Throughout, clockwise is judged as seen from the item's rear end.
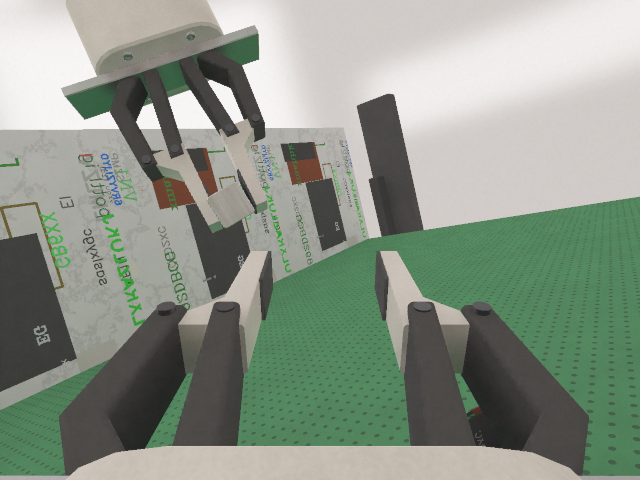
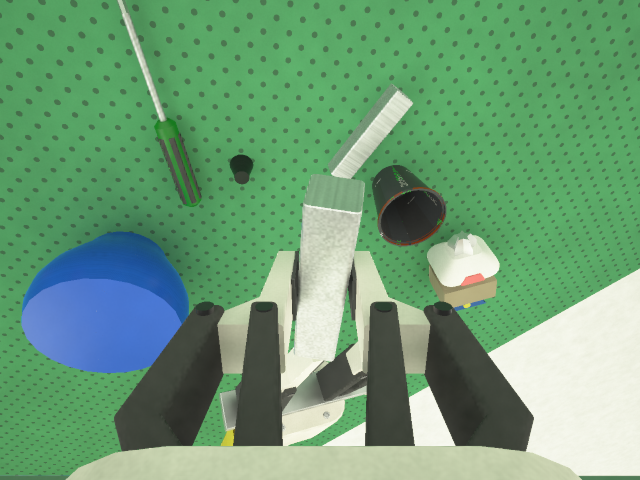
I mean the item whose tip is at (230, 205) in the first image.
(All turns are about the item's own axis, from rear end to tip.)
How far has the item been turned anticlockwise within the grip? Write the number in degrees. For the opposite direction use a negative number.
-8
